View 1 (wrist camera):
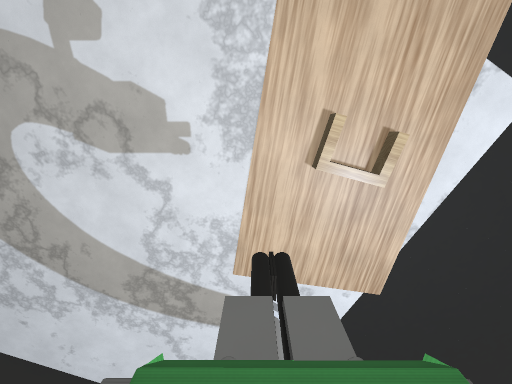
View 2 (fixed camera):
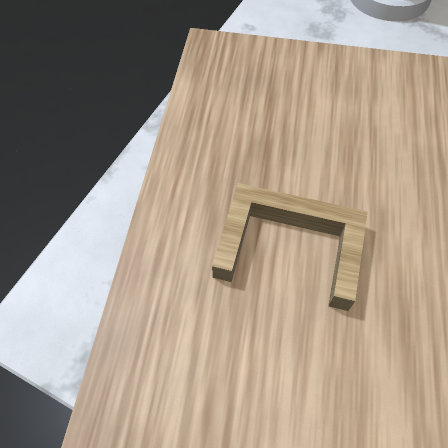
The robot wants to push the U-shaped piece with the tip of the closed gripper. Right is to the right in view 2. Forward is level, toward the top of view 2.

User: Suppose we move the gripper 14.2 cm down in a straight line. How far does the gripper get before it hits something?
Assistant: All the way
